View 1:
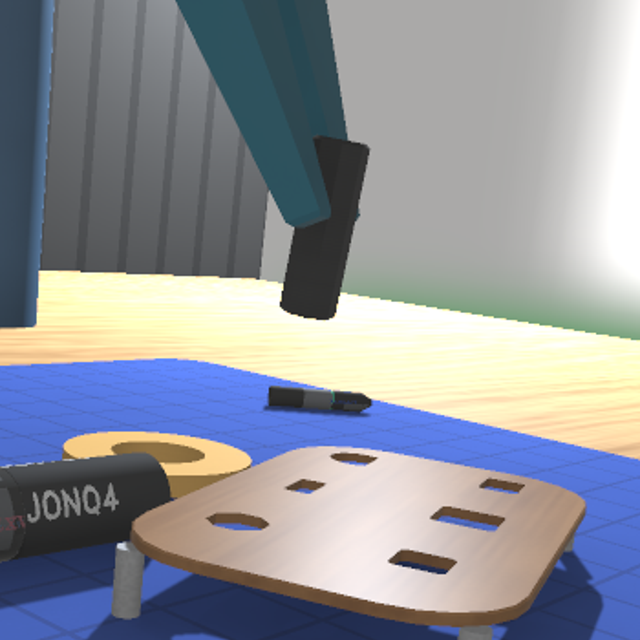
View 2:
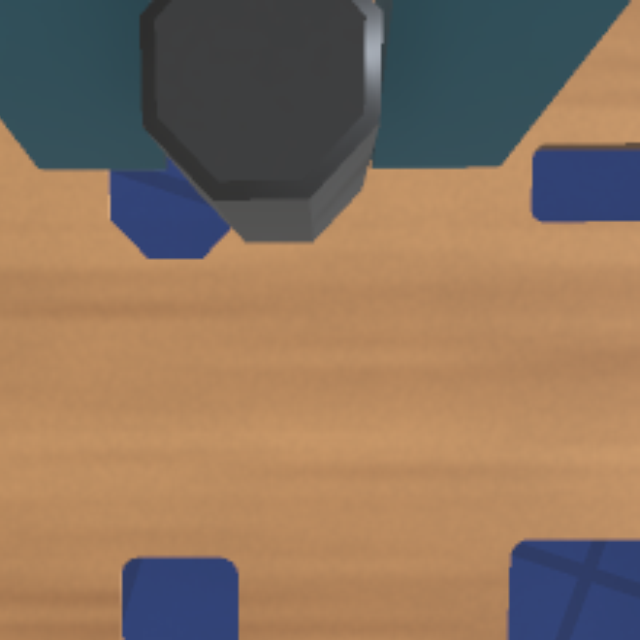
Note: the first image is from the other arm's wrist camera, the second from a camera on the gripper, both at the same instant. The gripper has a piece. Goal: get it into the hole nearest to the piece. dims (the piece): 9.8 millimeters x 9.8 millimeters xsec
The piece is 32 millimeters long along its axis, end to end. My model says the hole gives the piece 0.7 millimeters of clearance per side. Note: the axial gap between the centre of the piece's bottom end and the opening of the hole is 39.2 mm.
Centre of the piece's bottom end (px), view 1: (306,314)
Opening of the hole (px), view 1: (238,521)
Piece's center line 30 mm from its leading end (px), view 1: (339,151)
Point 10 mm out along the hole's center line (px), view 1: (243,469)
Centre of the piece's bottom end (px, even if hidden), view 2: (279,155)
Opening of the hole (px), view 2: (174,186)
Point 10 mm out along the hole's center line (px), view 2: (167,159)
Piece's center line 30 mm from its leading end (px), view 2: (261,75)
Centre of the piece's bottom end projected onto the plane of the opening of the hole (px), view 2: (277,262)
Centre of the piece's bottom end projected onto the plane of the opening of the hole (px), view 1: (284,518)

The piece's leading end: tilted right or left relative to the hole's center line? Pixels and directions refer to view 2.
Right

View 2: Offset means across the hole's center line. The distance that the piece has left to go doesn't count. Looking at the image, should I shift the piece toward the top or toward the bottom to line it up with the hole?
Shift it toward the top of the image.

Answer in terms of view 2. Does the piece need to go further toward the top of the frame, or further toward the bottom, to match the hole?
Further toward the top

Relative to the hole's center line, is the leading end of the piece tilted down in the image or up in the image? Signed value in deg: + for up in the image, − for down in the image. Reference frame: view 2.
6

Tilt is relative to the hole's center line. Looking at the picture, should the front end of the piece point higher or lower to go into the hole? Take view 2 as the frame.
lower

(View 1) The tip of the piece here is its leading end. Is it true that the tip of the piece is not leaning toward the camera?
Yes

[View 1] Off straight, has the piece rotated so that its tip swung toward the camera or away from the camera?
Away from the camera
